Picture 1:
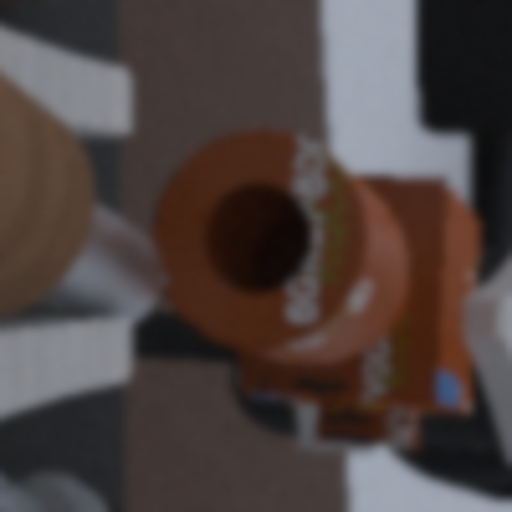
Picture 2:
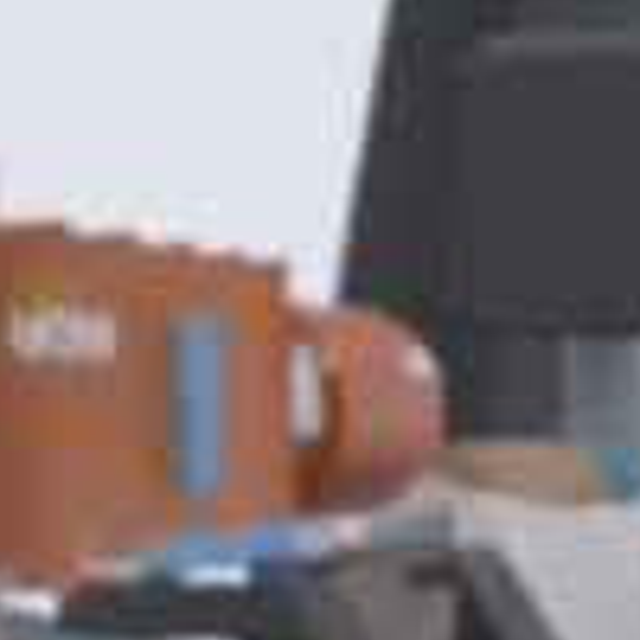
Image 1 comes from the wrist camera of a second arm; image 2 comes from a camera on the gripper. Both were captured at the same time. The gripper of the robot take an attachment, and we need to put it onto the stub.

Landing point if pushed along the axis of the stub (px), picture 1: [248, 230]
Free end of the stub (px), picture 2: [312, 531]
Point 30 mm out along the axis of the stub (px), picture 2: [157, 547]
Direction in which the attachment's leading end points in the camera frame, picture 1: [-0.26, -0.12, -0.96]
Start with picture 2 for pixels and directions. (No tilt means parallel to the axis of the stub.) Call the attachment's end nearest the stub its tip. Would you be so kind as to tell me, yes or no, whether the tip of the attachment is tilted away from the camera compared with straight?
Yes
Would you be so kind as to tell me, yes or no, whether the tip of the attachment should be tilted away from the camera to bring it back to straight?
No
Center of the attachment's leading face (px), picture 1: [257, 238]
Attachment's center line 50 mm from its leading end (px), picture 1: [352, 291]
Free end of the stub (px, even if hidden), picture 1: [117, 280]
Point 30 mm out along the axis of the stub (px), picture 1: [201, 328]
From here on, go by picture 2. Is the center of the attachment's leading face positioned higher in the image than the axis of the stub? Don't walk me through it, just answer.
Yes
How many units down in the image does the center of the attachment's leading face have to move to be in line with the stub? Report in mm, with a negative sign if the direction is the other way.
10.7
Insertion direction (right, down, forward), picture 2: [0.51, 0.00, 0.86]
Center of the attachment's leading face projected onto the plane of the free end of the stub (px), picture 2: [358, 412]
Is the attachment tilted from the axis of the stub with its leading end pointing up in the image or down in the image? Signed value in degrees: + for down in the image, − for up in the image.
-0.2
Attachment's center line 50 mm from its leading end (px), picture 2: [94, 410]
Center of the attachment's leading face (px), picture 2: [342, 412]
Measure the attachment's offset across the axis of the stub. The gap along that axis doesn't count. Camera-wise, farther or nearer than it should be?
Nearer
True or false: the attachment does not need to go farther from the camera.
False
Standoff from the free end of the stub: 3.5 mm
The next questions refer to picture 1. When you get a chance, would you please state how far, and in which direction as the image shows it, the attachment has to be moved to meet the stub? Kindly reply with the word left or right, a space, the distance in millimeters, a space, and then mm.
left 11.3 mm
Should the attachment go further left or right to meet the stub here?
left
